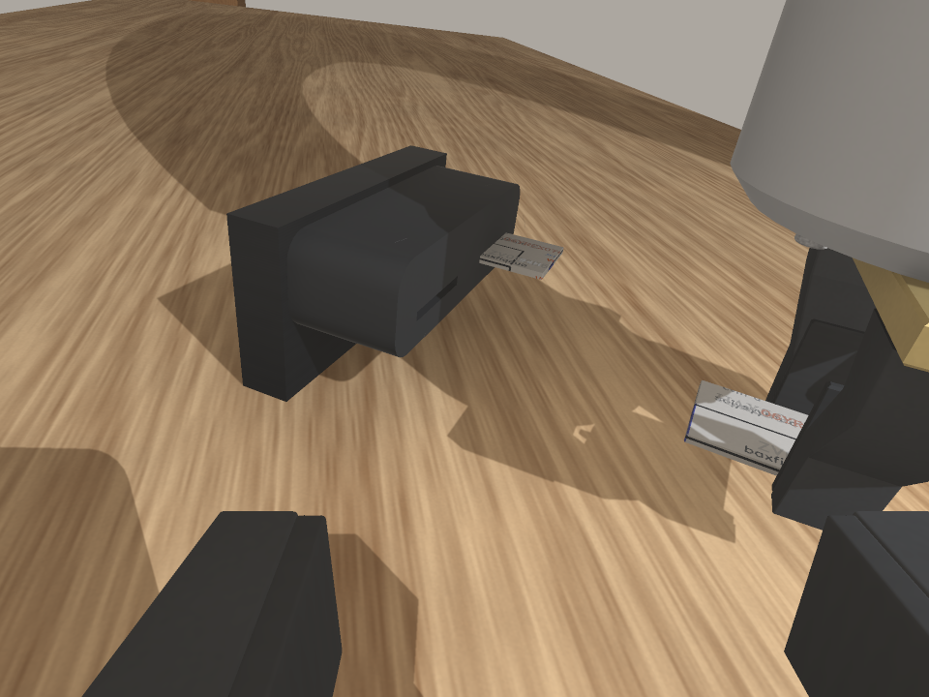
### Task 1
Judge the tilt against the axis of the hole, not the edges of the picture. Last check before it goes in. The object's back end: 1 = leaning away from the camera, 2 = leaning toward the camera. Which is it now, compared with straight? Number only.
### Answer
2
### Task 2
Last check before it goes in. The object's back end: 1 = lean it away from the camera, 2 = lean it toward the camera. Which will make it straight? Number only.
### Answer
1
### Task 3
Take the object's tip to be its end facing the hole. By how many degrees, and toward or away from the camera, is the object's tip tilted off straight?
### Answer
3.8 degrees, away from the camera.
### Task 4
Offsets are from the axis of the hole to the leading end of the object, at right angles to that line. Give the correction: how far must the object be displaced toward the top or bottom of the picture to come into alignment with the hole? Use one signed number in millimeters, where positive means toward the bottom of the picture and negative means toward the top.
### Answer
-7.7 mm
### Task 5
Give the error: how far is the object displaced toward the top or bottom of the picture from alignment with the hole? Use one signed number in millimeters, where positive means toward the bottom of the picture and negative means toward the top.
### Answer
+7.7 mm
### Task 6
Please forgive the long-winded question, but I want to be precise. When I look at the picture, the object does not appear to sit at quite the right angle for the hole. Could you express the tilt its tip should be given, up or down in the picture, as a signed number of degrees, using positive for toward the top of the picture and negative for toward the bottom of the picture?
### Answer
-2.0°
